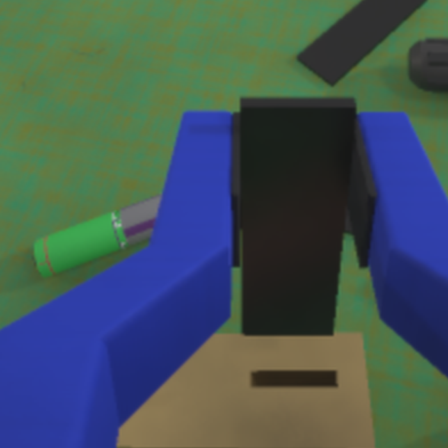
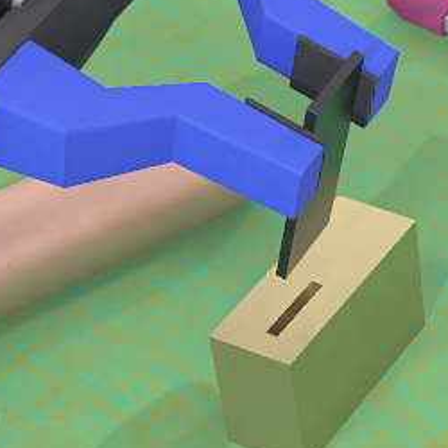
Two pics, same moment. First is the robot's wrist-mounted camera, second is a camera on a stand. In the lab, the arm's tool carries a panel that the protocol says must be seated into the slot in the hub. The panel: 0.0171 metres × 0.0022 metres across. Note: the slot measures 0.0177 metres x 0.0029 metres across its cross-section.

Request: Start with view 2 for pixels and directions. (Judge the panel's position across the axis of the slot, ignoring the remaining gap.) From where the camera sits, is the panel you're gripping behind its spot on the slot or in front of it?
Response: In front

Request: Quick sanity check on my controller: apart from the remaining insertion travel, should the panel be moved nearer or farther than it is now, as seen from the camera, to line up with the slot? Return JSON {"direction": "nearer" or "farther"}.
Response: {"direction": "farther"}

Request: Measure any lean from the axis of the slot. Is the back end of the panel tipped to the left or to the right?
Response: right

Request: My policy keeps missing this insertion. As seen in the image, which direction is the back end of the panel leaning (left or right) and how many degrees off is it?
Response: Right, 10.7 degrees

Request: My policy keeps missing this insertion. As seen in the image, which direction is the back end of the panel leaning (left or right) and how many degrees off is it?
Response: Right, 10.7 degrees

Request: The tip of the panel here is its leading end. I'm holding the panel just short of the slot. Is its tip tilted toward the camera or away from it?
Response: Away from the camera.

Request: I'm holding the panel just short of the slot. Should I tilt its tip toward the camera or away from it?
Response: Toward the camera.

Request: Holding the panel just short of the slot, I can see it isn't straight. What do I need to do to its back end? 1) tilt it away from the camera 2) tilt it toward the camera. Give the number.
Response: 1

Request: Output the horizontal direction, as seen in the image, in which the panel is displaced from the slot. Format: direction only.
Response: right

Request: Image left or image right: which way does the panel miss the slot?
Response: Image right

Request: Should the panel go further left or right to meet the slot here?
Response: left
